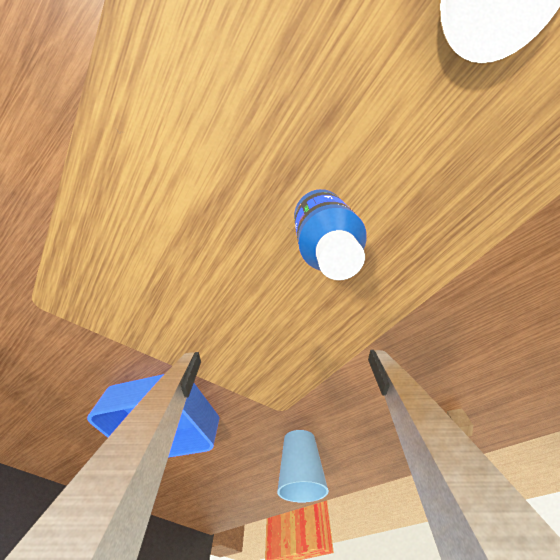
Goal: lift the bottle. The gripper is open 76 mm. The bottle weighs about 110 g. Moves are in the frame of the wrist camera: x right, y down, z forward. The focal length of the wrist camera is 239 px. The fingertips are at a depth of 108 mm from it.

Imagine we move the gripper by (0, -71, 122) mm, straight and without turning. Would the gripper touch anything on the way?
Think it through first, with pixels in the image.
Path of the gripper's tip: (284, 355) to (282, 241)
Height above the table: 160 mm to 19 mm
After 74 mm, a finger hits the bottle at (344, 279).
Answer: Yes.

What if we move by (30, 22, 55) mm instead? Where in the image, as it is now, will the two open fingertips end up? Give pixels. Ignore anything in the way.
(271, 363) and (383, 362)

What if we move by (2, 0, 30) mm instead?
(221, 339) and (353, 338)
